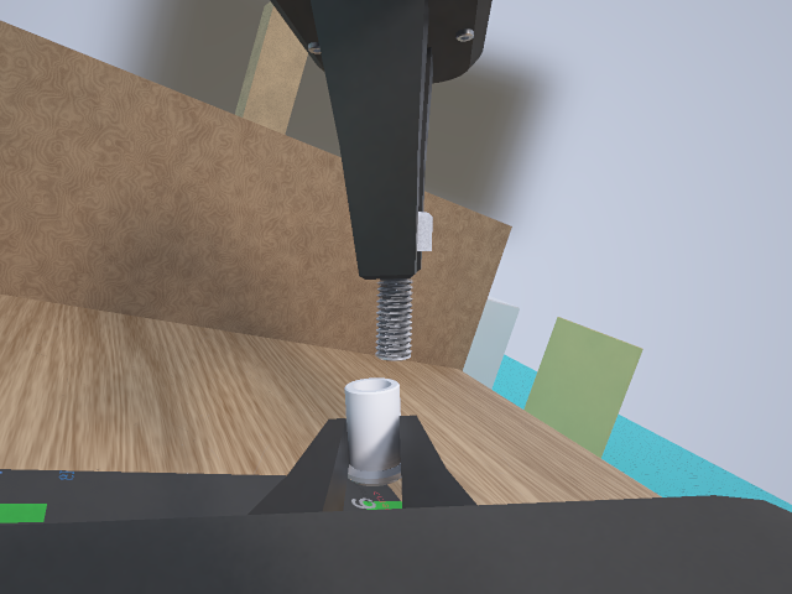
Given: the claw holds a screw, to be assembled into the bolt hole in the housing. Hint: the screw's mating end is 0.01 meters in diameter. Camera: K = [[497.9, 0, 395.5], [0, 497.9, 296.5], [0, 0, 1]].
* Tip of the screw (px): (393, 356)
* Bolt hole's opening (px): (372, 384)
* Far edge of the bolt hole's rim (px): (372, 379)
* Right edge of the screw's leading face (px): (410, 357)
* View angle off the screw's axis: 76°
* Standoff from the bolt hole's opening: 8 mm
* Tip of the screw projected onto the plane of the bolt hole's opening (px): (394, 384)
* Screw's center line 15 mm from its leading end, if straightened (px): (390, 302)
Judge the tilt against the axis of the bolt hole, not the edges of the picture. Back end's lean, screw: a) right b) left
a
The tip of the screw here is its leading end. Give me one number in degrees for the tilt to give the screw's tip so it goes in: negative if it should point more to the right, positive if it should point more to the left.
-4°
